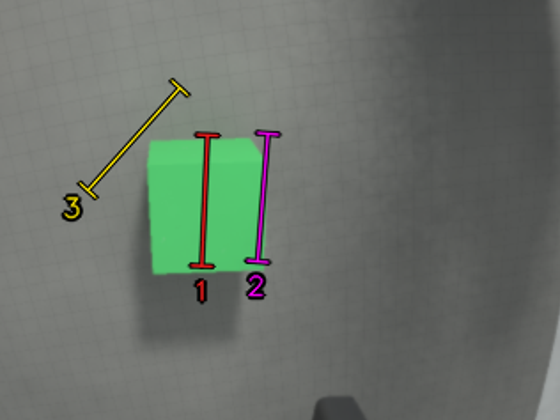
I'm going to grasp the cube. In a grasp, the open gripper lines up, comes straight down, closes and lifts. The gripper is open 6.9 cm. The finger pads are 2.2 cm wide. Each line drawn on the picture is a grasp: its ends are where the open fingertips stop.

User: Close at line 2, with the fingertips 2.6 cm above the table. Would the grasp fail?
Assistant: No
